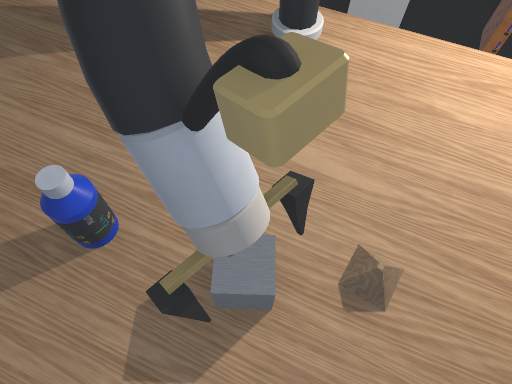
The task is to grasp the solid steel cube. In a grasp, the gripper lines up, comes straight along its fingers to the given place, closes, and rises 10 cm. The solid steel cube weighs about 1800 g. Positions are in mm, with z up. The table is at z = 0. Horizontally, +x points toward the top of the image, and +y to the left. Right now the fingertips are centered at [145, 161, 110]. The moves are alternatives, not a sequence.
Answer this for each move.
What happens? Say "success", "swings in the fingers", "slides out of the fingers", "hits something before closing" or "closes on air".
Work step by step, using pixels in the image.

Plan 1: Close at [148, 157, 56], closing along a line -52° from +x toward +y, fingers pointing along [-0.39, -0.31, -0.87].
Open fingertips: [216, 322] and [300, 256]
Their height above the table: 56 mm
Way in: clear.
The fingers overlap it by 7 mm from their tips.
They meet a corner or a slope.
That's too steep for friction to hold.
Answer: slides out of the fingers

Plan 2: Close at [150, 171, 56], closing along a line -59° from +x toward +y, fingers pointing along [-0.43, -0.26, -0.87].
Open fingertips: [199, 314] and [290, 260]
Their height above the table: 56 mm
Way in: clear.
The fingers overlap it by 8 mm from their tips.
They meet a corner or a slope.
That's too steep for friction to hold.
Answer: slides out of the fingers
